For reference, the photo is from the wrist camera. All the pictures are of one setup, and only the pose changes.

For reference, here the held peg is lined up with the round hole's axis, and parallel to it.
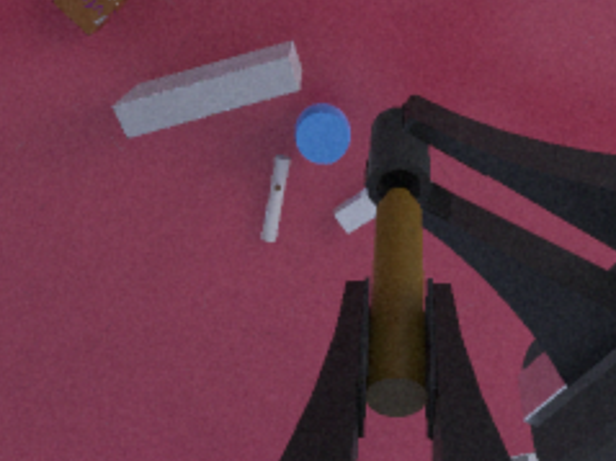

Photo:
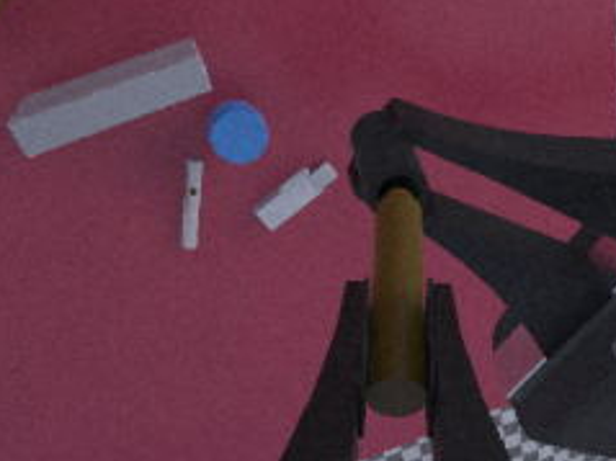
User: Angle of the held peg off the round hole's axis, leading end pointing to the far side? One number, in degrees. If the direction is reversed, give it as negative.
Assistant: 5.0
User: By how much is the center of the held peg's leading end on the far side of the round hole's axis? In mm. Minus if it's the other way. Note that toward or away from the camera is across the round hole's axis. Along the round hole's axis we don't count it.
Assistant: -1.4
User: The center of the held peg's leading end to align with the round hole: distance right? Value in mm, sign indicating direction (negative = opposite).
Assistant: 0.1
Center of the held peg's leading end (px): (398, 197)
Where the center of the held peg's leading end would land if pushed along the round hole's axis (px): (396, 189)

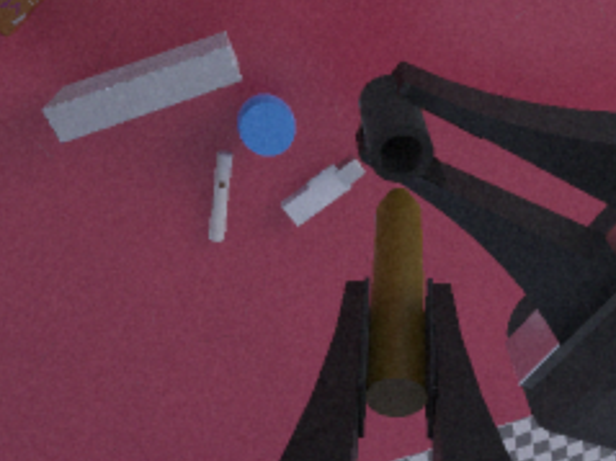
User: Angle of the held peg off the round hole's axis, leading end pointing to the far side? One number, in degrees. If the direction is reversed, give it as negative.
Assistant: 2.1
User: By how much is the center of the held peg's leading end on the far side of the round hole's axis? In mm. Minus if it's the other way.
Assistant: 5.7
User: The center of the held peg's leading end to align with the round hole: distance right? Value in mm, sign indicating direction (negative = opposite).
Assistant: 2.8
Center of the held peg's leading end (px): (398, 197)
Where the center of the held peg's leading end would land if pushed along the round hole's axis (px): (394, 180)

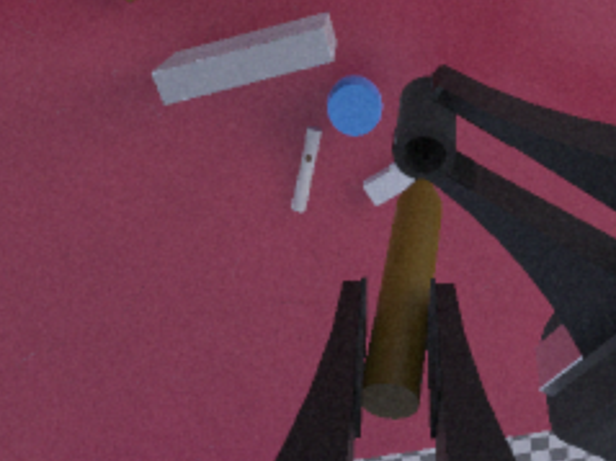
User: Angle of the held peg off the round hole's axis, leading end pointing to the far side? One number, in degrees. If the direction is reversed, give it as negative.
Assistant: -2.1
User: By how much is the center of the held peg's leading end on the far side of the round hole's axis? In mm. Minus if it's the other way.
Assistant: 0.1
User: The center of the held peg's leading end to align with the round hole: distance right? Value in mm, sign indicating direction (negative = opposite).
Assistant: 0.1
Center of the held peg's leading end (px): (422, 189)
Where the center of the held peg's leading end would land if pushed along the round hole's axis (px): (424, 155)
